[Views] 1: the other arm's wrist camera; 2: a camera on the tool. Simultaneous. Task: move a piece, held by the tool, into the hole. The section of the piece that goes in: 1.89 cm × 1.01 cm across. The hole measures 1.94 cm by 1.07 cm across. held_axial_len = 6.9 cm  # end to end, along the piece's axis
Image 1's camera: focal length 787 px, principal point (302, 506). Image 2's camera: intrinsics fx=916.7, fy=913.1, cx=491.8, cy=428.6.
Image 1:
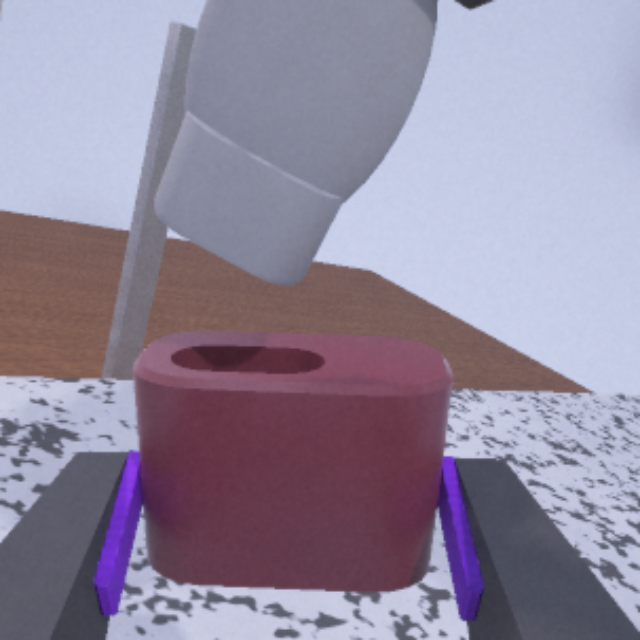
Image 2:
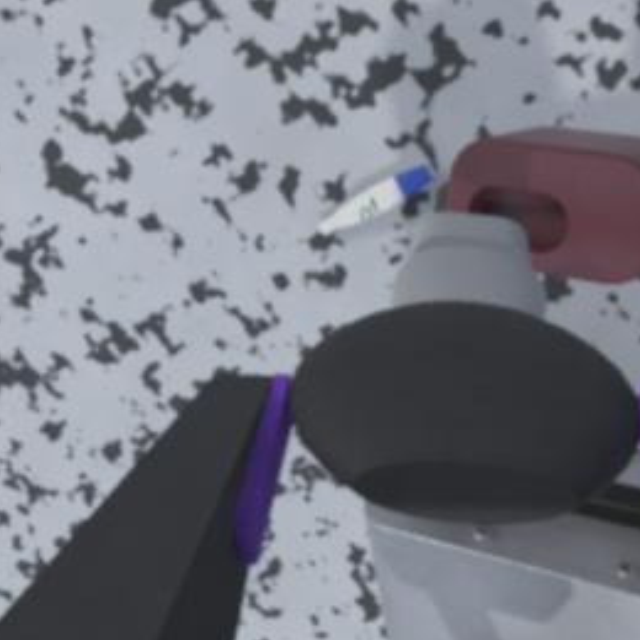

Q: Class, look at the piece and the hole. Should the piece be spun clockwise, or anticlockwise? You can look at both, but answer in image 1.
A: anticlockwise

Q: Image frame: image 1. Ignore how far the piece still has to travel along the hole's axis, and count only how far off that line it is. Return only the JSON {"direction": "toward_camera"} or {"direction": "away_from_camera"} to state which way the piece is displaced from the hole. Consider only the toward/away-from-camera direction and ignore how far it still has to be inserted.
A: {"direction": "toward_camera"}

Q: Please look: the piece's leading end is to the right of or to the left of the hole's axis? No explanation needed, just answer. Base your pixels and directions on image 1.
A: left

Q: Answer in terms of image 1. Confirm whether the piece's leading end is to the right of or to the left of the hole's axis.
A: left

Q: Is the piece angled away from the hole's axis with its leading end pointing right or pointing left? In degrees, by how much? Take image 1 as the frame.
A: 23.9° left

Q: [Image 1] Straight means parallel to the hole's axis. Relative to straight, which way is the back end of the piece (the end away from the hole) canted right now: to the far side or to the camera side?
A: Camera side

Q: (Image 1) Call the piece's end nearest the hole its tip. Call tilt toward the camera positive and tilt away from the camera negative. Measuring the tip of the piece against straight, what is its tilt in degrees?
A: -11.9°

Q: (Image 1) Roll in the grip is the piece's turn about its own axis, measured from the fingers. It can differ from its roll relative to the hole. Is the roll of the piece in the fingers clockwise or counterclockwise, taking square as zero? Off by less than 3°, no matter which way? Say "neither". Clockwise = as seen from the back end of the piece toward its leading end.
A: clockwise
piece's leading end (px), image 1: (228, 244)
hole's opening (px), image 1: (248, 358)
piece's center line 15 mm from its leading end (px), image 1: (284, 116)
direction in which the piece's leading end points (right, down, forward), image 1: [-0.44, 0.70, 0.56]
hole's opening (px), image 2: (516, 219)
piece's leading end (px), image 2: (471, 242)
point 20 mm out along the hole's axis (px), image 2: (468, 240)
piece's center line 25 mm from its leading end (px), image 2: (470, 307)
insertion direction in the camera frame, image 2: [0.41, -0.36, 0.84]
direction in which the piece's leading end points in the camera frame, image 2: [-0.01, -0.55, 0.84]
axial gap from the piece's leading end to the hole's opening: 14.1 mm
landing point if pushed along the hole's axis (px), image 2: (505, 227)
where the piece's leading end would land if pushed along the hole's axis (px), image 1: (230, 362)

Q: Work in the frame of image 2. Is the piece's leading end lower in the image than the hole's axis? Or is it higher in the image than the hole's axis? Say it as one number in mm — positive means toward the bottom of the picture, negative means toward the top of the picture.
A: 0.5

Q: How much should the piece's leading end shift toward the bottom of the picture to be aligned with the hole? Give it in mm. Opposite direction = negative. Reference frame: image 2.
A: -0.5
